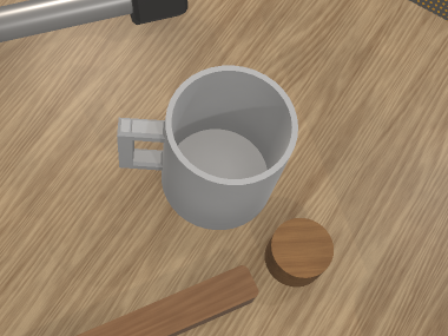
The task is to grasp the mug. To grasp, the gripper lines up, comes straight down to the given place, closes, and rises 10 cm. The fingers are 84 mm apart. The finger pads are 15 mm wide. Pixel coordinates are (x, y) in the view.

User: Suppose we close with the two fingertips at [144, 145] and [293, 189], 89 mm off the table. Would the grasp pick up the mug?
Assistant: No.
